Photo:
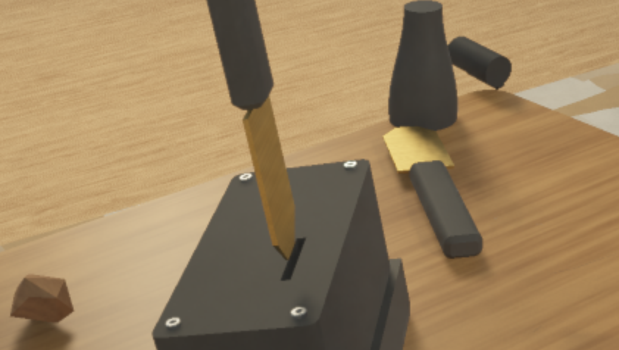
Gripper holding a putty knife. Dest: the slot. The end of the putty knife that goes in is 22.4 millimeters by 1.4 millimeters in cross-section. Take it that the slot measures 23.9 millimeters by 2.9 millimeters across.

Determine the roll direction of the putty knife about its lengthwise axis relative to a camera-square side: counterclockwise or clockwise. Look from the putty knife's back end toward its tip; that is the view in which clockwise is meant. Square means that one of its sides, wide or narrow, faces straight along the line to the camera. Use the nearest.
clockwise
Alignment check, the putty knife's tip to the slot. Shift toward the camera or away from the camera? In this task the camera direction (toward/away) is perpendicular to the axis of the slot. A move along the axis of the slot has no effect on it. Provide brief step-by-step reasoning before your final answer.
Tip at (290,251), slot at (293,258)
Gap along the axis ≈ 8.4 mm
Pushed straight in, it lands at (296,279)
Its miss has a component of 21.2 px toward the camera
Scale that way ≈ 1.7 px/mm
Offset = 21.2 / 1.7 = 12.5 mm
Answer: away
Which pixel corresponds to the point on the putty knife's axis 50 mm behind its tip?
(248,72)
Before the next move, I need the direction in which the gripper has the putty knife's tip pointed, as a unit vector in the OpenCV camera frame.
[0.22, 0.86, 0.46]
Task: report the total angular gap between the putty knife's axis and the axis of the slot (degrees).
0°
